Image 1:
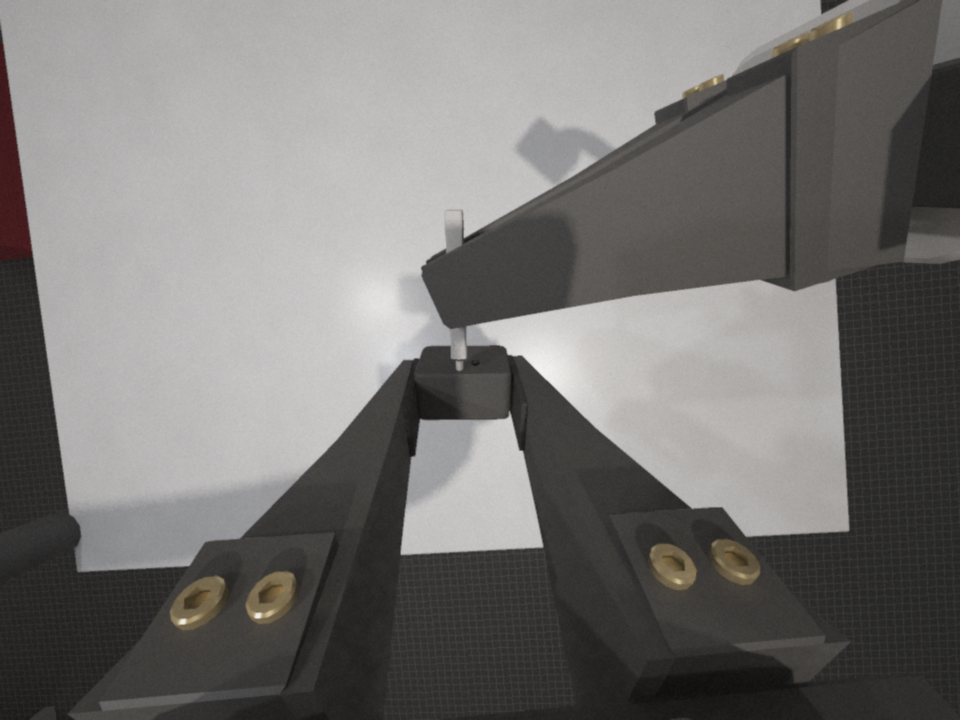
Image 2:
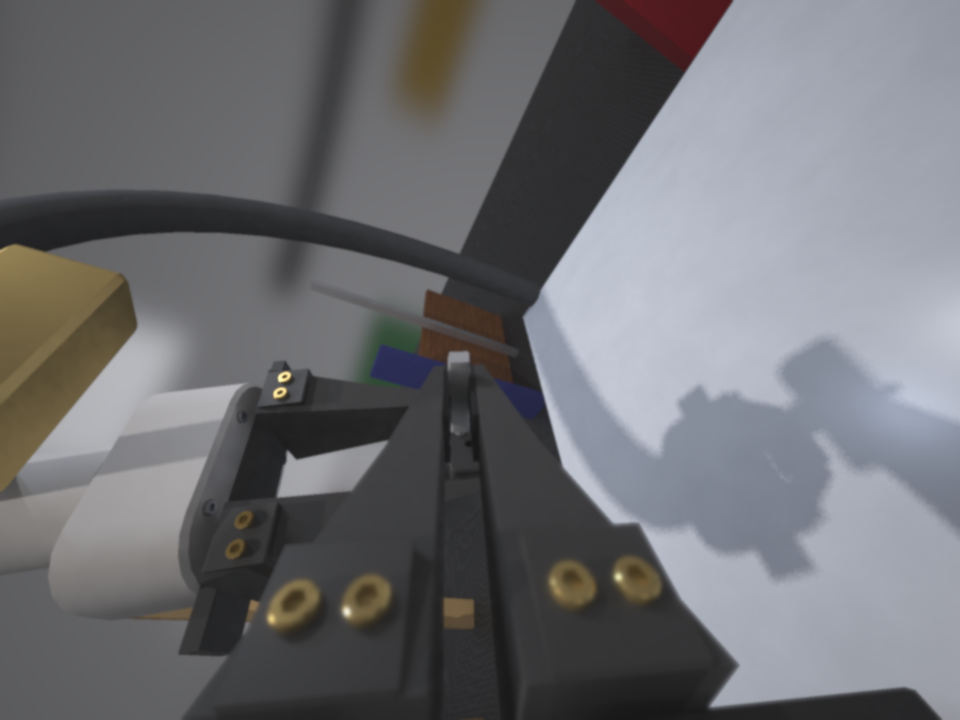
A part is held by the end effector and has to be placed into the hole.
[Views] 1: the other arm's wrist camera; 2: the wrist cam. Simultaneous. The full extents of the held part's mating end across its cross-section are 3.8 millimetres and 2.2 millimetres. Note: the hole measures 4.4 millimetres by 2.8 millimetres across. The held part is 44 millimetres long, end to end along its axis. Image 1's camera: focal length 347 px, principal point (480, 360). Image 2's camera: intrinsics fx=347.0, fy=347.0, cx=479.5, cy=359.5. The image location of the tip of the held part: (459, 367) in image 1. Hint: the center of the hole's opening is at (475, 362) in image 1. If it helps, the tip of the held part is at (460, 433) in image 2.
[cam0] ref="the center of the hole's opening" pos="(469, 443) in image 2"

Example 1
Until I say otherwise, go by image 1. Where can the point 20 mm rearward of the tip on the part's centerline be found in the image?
(457, 303)
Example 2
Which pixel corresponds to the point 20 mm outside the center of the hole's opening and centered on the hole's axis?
(474, 300)
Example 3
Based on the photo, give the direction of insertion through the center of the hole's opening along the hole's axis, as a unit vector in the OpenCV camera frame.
[0.01, 0.90, 0.44]
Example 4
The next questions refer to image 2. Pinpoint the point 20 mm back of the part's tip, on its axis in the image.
(459, 403)
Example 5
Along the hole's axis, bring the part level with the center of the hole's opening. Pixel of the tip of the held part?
(460, 433)
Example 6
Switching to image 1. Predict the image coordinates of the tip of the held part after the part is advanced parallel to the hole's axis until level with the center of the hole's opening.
(459, 368)
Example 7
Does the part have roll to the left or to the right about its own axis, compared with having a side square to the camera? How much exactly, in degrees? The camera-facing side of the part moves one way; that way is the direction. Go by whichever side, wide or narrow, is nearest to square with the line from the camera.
Hard to tell from this view: probably between 30° left and 8° right. A closer look or another angle would help.
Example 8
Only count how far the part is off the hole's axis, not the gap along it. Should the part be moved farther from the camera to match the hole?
Yes
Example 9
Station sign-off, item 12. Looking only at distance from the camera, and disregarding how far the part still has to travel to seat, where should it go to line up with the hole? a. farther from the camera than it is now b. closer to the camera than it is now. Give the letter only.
a
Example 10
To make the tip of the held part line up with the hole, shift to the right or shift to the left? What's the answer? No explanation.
right
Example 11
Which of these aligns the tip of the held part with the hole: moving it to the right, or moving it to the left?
right
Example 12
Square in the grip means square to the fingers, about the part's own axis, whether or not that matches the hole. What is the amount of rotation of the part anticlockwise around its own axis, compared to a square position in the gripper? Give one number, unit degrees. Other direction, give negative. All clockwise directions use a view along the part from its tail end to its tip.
0
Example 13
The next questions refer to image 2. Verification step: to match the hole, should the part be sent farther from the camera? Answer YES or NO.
NO
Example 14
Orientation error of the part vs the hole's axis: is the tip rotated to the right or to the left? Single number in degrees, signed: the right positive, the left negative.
0
